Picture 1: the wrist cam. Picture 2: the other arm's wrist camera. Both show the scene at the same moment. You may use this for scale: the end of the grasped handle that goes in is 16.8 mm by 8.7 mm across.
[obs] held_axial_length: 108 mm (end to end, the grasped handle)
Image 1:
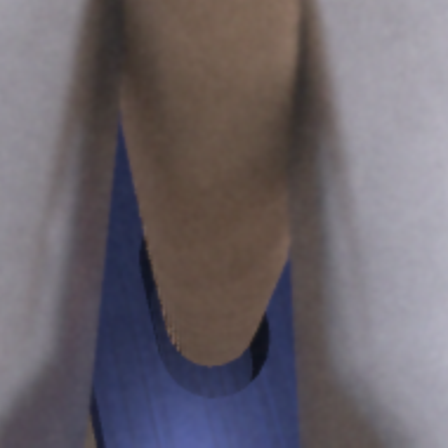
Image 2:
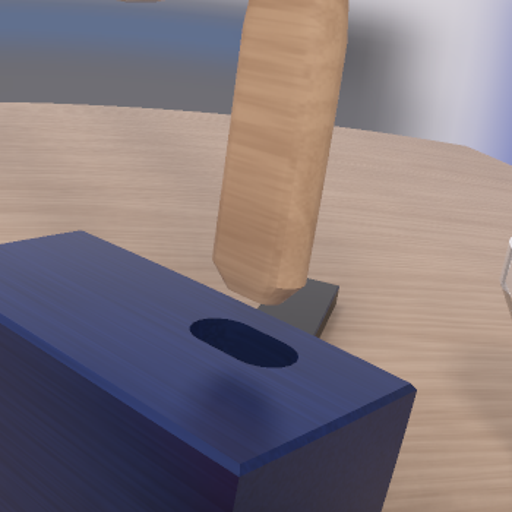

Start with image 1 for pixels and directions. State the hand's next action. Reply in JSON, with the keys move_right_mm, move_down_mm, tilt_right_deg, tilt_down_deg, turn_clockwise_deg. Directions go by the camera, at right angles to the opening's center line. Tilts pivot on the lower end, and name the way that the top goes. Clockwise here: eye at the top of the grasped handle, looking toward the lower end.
{"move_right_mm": 0.4, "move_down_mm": 0.3, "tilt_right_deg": 0, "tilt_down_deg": 0, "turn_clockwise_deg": 0}
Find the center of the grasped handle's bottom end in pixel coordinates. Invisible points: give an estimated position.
[199, 278]
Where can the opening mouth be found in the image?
[203, 294]
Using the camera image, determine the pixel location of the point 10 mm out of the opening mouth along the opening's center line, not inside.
[204, 279]
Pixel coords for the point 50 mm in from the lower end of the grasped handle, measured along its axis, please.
[203, 125]
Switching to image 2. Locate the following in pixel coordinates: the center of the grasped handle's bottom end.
[254, 293]
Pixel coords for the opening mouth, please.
[243, 341]
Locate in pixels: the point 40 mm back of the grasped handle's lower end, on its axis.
[292, 40]
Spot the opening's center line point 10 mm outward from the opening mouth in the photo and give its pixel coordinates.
[252, 284]
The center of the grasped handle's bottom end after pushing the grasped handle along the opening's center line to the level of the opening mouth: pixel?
[246, 342]
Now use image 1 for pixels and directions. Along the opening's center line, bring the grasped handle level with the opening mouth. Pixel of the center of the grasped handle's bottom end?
[199, 292]
